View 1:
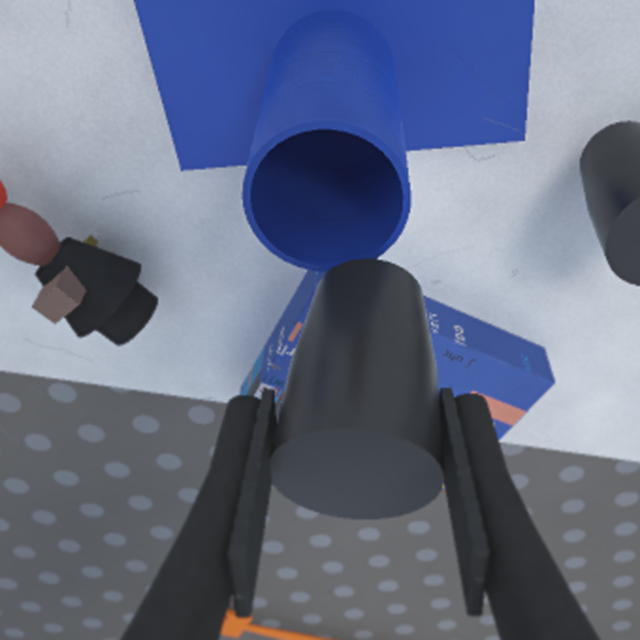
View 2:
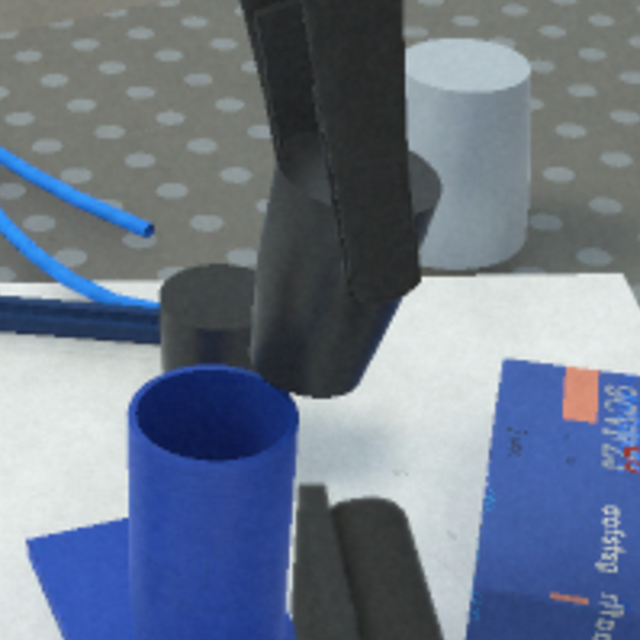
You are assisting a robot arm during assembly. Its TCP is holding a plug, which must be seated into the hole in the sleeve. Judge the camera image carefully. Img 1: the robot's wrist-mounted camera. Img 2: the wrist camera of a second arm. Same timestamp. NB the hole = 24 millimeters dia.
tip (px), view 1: (369, 298)
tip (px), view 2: (306, 362)
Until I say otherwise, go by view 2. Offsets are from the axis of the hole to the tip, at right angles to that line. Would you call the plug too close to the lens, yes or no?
No
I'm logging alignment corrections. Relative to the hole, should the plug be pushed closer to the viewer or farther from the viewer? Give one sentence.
It should be pushed closer to the viewer.
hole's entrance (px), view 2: (213, 413)
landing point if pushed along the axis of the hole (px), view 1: (369, 290)
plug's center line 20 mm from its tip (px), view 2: (335, 257)
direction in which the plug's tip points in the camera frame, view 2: [-0.15, 0.77, 0.62]
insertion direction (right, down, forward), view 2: [0.01, 0.81, 0.59]
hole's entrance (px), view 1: (326, 202)
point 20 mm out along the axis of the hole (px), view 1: (323, 276)
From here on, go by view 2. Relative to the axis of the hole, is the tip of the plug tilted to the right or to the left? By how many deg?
left, 9°
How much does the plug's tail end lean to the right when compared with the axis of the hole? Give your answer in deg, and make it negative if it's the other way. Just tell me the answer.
+9
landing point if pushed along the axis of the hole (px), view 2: (305, 373)
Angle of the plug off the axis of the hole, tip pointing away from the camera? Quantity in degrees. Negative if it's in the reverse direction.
+1
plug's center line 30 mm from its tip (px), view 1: (357, 447)
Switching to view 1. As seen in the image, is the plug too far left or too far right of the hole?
Too far right
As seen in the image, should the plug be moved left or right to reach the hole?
Left
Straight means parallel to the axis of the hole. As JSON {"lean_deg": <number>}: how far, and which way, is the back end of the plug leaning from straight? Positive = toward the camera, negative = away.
{"lean_deg": -8}
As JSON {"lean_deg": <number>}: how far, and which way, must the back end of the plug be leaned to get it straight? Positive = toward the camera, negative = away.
{"lean_deg": 8}
